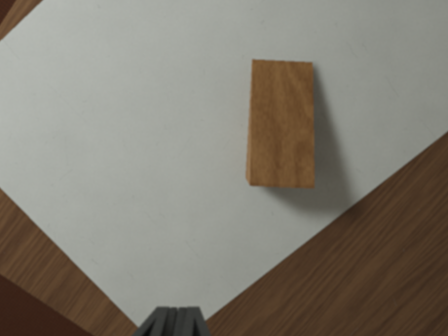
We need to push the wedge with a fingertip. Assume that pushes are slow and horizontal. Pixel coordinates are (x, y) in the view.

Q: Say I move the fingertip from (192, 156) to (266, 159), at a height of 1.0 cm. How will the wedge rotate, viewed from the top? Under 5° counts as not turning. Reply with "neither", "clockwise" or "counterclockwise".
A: counterclockwise
